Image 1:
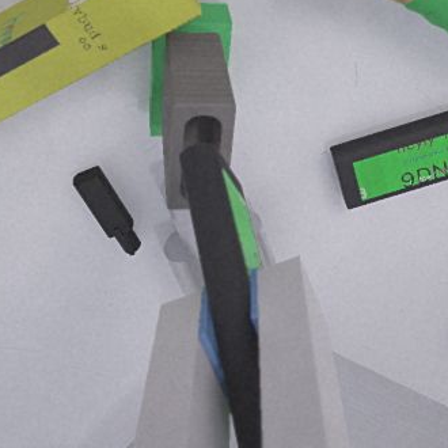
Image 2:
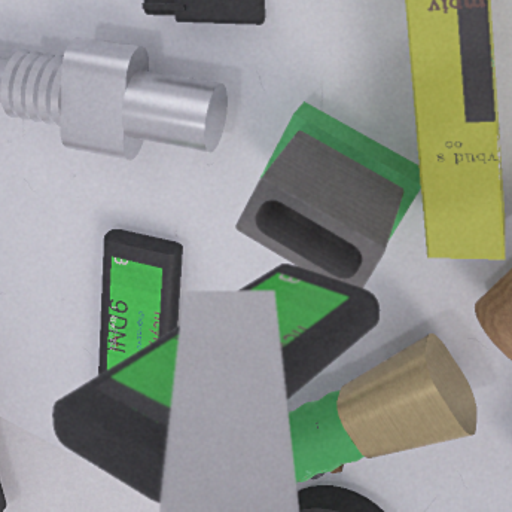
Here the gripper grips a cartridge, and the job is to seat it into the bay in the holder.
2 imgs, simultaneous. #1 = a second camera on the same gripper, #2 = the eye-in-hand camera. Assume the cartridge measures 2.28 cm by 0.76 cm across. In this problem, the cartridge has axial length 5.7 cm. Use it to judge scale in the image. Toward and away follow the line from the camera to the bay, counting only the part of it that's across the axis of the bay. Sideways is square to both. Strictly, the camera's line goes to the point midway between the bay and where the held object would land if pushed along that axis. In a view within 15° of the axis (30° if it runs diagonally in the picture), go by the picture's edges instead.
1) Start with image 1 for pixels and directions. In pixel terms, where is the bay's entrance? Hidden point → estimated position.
(200, 159)

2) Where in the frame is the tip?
(211, 171)

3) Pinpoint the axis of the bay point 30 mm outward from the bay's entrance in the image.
(213, 257)

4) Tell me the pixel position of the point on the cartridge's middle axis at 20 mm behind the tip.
(232, 262)

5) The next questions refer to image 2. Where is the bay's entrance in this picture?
(307, 239)

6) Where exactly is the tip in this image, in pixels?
(326, 293)

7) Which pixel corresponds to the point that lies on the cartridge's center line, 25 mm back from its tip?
(246, 350)

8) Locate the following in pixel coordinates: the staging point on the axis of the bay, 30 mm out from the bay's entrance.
(269, 311)

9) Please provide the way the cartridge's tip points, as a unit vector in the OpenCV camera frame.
[0.62, -0.17, 0.77]

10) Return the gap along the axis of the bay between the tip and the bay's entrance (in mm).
14.1

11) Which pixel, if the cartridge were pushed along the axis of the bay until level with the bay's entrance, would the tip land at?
(340, 260)

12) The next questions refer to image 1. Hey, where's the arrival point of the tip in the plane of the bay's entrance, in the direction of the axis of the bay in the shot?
(205, 130)

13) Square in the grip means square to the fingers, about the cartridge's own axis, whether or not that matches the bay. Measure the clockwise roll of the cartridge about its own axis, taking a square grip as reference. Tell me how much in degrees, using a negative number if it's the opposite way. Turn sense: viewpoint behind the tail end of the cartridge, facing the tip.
0

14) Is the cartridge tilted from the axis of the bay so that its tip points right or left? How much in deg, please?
4° left

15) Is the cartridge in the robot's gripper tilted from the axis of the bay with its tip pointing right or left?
Left

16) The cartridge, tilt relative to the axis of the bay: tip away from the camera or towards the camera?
Towards

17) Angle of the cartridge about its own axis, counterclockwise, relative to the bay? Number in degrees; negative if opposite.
26

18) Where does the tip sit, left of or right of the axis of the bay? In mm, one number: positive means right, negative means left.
1.9

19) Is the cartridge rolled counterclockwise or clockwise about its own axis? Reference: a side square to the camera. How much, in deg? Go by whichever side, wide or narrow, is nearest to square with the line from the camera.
12° counterclockwise

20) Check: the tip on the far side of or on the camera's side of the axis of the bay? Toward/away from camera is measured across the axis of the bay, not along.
Camera's side

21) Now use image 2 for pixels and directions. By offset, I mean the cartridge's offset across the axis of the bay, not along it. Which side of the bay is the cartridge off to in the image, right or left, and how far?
Right, 7.8 mm

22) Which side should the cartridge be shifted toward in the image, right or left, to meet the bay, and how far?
Left, 7.8 mm
